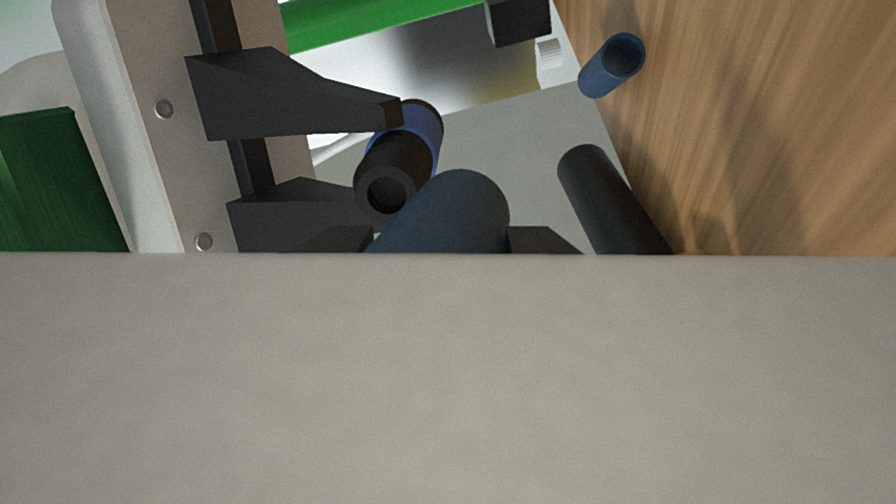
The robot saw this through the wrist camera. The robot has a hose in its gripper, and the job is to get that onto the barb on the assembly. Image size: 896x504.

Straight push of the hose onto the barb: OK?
No. Tilt the hose's back end 7 degrees right and 5 degrees away from the camera, pivoting on its leading end. Shift the hose 14 mm left. Then push it straight on.
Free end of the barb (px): [386, 195]
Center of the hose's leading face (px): [460, 217]
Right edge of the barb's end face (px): [416, 202]
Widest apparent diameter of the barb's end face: 62 px
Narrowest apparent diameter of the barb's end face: 58 px
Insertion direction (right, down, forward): [0.04, -0.42, 0.91]
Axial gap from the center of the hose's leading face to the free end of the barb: 3 mm
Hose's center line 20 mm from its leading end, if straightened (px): [459, 264]
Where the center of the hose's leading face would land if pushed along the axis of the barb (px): [461, 212]
